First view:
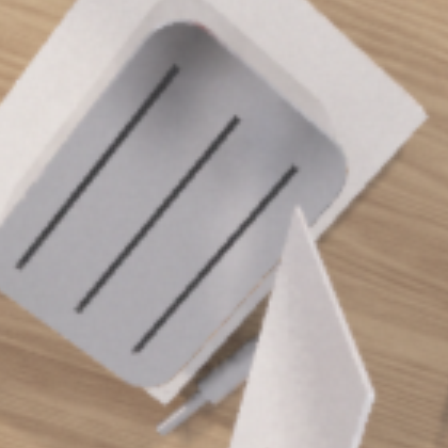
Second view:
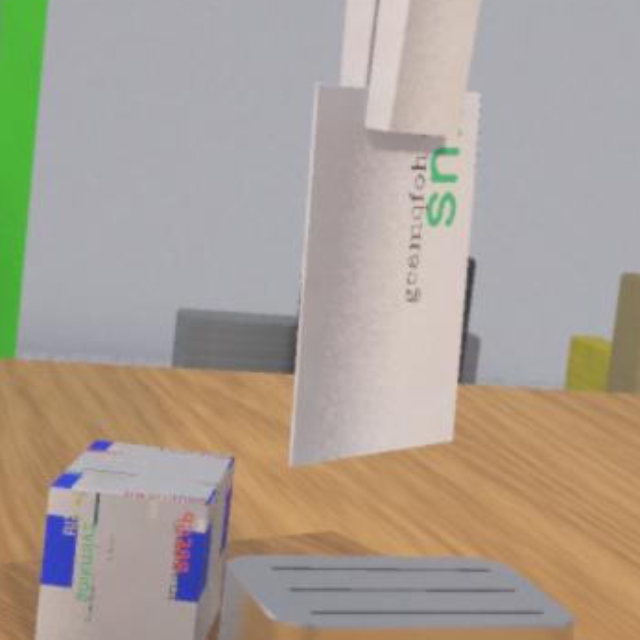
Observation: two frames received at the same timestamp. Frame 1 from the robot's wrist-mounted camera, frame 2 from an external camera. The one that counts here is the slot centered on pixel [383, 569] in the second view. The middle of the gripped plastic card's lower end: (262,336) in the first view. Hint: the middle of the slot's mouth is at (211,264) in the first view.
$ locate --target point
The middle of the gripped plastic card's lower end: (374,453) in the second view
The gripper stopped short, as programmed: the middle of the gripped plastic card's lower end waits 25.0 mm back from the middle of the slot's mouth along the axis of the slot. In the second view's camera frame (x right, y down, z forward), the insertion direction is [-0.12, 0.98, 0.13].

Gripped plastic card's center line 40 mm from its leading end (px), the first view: (280,424)
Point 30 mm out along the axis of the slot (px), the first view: (213,317)
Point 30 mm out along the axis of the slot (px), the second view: (399,444)
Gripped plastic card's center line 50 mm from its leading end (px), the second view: (390,244)
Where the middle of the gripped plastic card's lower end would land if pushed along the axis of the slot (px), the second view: (362,555)
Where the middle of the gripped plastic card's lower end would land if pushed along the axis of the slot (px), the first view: (256,290)
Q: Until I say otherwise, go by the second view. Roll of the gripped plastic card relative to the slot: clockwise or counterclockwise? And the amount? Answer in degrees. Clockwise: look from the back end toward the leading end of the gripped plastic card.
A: Counterclockwise, 26°
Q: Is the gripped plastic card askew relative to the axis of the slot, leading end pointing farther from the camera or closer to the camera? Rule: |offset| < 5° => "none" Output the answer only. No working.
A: none
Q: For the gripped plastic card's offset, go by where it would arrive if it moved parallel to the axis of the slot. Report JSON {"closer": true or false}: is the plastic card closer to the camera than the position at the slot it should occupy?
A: {"closer": false}
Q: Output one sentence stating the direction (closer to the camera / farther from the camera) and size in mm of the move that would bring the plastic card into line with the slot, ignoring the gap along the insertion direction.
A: Move it 10.2 mm closer to the camera.
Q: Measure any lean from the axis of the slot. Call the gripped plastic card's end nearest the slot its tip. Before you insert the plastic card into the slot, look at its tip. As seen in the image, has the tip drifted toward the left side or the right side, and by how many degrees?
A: The right side, 2 degrees
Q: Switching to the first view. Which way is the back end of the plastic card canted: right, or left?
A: It's canted right.
